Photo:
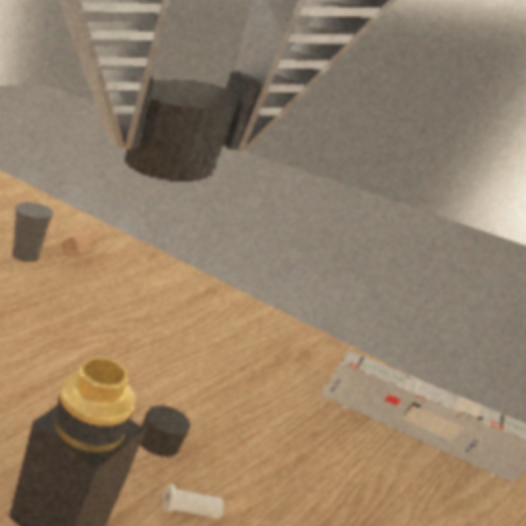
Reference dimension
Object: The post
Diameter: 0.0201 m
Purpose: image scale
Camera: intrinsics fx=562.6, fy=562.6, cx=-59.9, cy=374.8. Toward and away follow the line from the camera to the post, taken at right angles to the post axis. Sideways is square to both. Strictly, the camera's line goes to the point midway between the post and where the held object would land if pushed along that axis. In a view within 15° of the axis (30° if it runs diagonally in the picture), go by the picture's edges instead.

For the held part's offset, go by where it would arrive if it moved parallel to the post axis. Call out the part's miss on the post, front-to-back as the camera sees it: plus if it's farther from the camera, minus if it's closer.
-5 mm
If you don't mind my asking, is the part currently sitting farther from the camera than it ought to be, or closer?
closer
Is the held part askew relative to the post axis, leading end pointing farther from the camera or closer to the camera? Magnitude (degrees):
1 degree farther
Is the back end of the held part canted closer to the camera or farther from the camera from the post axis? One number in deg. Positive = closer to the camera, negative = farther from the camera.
1
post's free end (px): [104, 371]
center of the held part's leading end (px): [168, 163]
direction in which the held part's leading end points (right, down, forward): [-0.01, 0.74, 0.68]
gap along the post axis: 90 mm
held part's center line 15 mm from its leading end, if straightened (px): [183, 112]
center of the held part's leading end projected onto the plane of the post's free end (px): [105, 380]
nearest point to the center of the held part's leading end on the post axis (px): [164, 157]
